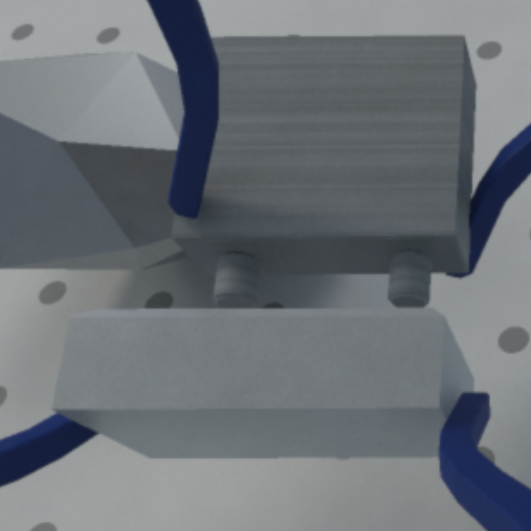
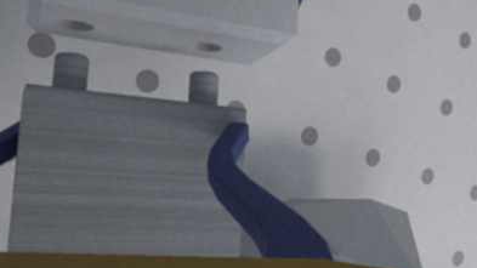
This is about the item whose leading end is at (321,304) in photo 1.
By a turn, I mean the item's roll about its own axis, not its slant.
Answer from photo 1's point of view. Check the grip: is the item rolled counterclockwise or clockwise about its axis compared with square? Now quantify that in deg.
30.4° counterclockwise
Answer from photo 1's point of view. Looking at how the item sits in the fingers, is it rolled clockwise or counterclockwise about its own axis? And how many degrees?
30.4° counterclockwise
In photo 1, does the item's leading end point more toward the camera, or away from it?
toward
